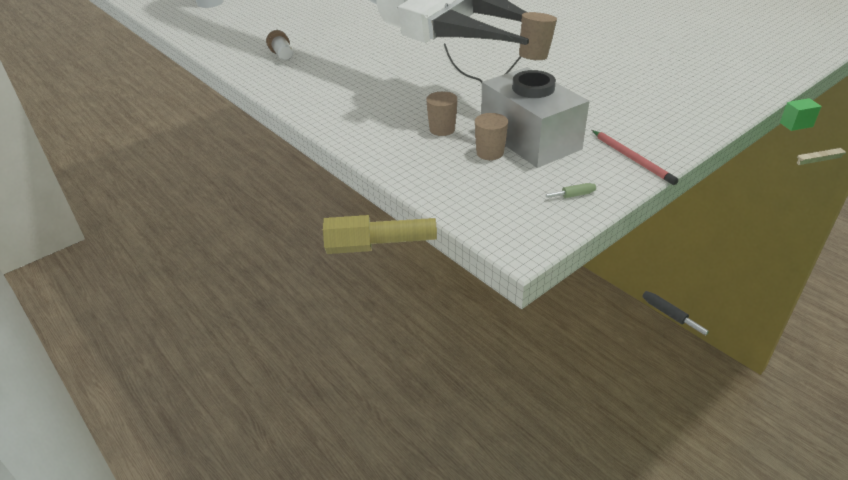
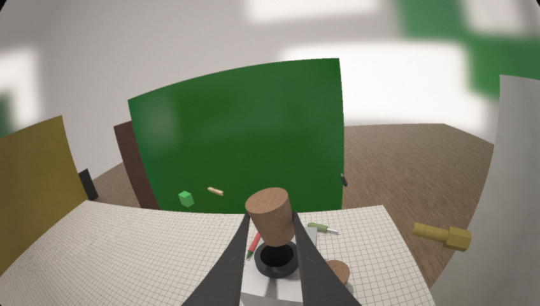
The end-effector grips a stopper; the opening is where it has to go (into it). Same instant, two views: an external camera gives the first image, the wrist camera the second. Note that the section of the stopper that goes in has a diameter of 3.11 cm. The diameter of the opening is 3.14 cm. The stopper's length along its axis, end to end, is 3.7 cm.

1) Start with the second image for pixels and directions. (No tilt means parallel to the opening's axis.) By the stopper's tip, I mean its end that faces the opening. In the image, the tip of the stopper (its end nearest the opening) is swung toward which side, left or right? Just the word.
right
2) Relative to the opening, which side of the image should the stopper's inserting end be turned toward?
Left
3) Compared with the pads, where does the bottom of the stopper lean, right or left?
Right
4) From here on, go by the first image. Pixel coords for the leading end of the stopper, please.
(533,55)
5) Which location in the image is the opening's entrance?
(534,79)
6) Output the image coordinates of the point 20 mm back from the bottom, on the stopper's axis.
(536,35)
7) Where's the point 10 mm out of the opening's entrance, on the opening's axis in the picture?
(535,69)
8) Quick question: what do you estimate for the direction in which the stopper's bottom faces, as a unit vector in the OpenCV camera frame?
[-0.08, 0.84, 0.54]
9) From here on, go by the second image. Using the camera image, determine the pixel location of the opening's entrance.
(276,254)
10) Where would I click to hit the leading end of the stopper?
(278,234)
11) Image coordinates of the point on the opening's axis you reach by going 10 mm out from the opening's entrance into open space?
(275,247)
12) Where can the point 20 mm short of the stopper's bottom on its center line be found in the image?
(272,216)
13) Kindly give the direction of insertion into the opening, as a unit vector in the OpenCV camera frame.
[0.12, 0.93, 0.34]
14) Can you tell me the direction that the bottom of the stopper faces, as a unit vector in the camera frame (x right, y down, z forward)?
[0.27, 0.90, 0.33]
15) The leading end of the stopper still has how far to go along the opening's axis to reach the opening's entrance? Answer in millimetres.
26.0 mm
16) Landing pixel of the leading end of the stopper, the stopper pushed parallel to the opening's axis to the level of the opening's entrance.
(281,254)
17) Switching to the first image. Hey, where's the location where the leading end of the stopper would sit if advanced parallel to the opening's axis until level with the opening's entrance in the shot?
(531,80)
